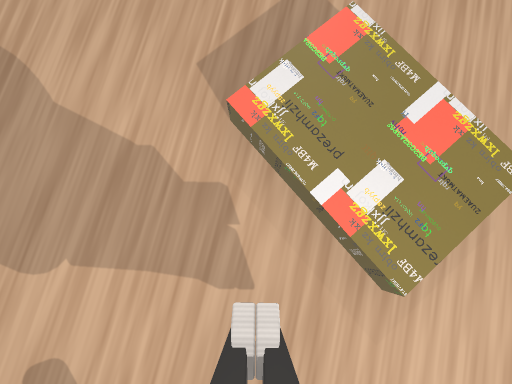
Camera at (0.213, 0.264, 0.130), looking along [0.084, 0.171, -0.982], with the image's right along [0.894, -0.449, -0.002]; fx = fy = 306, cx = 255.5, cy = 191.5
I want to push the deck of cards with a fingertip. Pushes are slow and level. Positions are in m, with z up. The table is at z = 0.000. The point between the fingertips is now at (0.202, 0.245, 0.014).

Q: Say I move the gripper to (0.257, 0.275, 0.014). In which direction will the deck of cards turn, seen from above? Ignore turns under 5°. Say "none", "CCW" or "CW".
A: none
